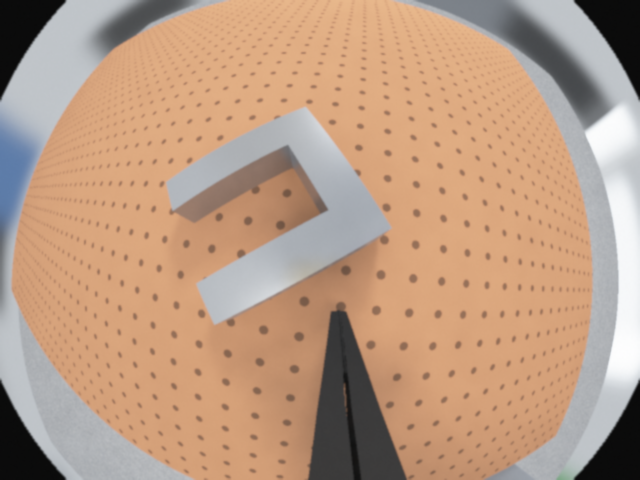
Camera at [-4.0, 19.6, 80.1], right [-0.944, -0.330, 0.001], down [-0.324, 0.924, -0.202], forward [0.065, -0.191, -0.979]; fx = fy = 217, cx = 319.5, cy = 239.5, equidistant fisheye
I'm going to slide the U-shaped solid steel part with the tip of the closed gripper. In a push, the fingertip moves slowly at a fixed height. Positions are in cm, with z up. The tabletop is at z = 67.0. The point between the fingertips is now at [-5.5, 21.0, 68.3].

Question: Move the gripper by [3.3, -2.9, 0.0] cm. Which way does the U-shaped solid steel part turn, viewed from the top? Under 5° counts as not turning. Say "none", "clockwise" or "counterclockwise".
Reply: none
